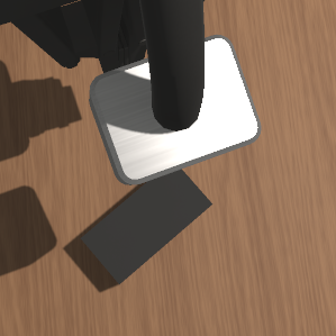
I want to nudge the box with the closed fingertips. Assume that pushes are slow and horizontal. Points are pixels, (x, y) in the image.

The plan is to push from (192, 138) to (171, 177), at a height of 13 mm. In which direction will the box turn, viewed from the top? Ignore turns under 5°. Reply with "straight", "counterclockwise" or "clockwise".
straight
